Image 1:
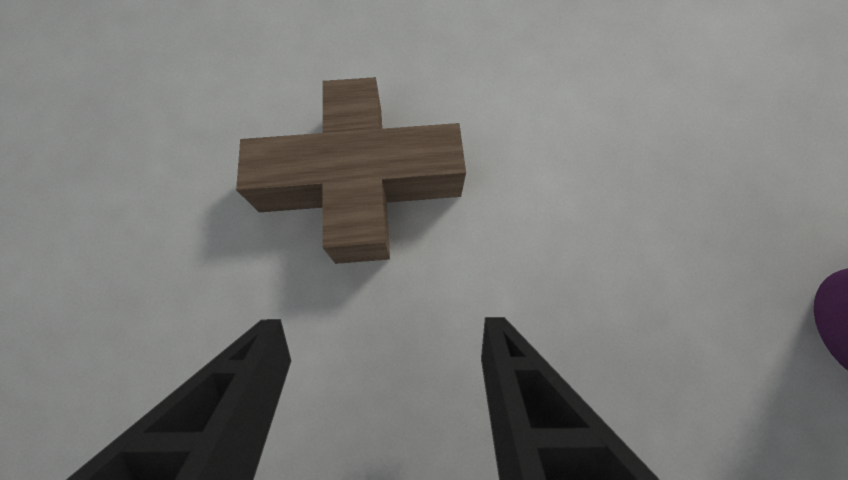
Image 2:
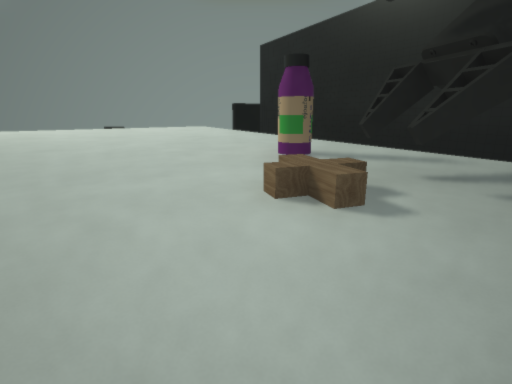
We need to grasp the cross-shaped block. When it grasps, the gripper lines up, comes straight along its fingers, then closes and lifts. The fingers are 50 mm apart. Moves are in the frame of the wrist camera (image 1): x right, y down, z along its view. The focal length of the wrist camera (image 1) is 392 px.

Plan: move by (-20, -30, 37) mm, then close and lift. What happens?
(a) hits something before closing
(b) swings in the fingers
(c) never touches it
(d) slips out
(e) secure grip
e
